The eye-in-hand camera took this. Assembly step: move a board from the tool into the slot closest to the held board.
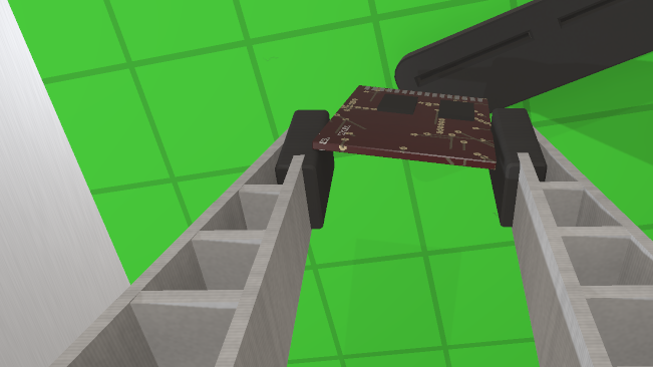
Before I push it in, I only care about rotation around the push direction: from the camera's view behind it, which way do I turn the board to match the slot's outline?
Counterclockwise
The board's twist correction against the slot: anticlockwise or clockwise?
The twist correction is anticlockwise.
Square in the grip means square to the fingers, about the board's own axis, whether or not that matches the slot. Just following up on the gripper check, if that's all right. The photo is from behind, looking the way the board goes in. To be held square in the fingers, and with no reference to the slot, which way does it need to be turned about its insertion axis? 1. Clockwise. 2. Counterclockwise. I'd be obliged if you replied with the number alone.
2
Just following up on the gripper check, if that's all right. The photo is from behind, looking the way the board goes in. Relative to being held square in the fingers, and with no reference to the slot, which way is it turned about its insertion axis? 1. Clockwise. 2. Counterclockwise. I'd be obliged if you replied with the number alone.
1
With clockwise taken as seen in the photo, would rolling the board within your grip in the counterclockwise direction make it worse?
No
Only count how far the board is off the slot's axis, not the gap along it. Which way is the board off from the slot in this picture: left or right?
left
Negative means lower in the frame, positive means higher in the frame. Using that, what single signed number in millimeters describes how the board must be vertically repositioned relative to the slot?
+6.6 mm
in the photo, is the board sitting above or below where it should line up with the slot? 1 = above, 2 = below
2
